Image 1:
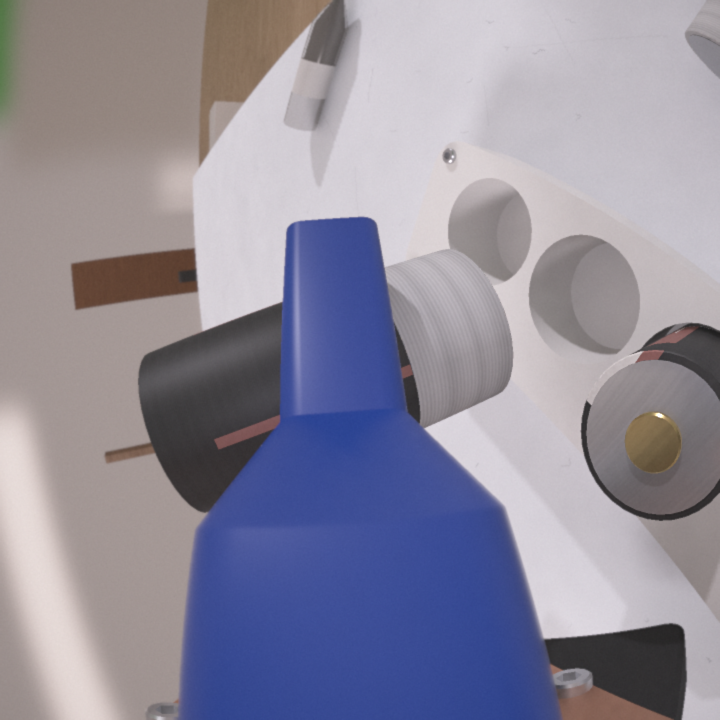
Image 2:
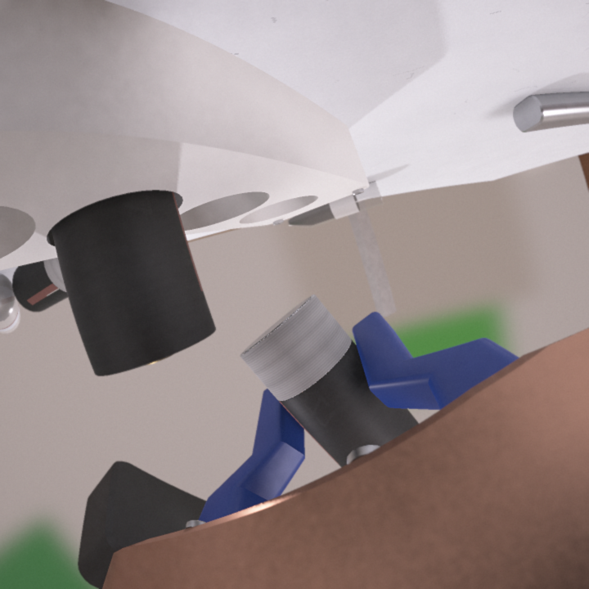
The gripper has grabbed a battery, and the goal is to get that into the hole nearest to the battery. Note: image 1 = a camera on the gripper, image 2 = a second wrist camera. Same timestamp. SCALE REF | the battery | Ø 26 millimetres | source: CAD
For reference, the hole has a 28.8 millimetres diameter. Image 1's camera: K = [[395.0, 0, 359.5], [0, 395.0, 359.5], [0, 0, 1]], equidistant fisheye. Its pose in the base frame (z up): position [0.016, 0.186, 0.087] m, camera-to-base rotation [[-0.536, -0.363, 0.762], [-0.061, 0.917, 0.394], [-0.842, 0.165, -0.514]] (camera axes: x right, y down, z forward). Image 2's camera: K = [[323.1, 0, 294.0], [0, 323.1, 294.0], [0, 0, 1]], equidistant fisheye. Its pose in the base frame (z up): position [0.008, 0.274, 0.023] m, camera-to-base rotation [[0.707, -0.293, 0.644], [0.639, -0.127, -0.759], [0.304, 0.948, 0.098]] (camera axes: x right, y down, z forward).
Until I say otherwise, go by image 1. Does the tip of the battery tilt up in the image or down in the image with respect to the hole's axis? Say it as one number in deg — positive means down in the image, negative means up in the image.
-11
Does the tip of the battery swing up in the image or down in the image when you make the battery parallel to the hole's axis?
Down
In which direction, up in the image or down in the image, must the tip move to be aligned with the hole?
Up
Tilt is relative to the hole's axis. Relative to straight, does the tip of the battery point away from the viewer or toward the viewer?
toward
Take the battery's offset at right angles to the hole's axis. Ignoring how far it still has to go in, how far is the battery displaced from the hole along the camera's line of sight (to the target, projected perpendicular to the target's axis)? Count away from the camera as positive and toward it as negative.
+5 mm
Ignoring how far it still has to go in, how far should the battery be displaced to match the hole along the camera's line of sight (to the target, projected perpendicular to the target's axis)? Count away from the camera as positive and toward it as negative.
-5 mm
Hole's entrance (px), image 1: [580, 299]
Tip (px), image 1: [467, 323]
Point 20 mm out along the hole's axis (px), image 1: [534, 305]
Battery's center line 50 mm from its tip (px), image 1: [178, 432]
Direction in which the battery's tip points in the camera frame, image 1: [0.92, -0.35, 0.18]
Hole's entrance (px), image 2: [218, 212]
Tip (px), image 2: [276, 324]
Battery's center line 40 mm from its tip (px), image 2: [365, 428]
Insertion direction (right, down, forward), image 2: [-0.30, -0.95, -0.10]
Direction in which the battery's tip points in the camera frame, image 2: [-0.64, -0.77, -0.01]
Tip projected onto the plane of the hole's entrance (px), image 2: [238, 206]
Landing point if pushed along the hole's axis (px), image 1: [561, 308]
